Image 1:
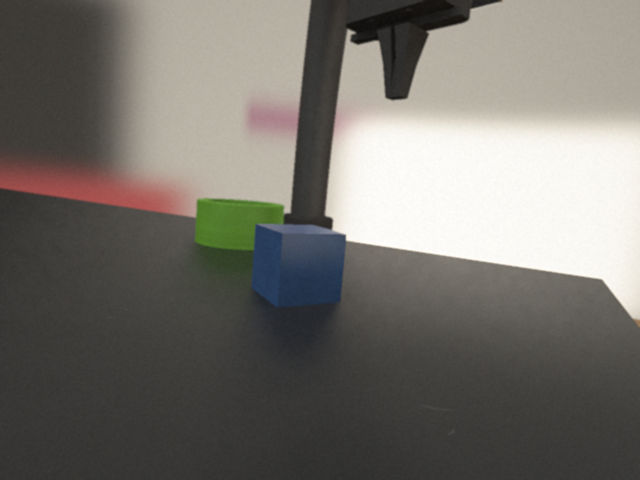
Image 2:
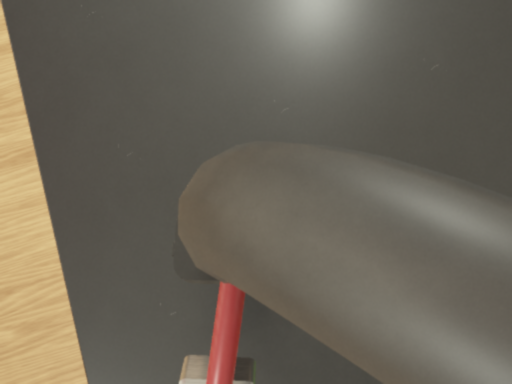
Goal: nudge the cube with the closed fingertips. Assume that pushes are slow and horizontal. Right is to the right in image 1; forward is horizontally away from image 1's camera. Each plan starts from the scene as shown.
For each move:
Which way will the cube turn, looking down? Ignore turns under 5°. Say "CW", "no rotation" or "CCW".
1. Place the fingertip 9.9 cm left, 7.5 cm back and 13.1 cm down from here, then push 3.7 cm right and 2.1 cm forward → CCW
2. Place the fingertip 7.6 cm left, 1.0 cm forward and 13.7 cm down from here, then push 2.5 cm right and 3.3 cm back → CW
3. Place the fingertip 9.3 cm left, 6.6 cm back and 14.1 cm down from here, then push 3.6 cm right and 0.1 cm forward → CCW
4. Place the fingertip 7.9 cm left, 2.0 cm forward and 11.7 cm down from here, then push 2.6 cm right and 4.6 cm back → CW
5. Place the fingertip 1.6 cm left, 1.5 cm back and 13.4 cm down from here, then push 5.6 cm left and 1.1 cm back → CCW
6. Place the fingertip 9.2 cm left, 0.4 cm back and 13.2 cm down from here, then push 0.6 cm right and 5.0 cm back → CCW
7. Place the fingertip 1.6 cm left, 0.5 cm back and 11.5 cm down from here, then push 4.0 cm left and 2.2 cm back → CCW
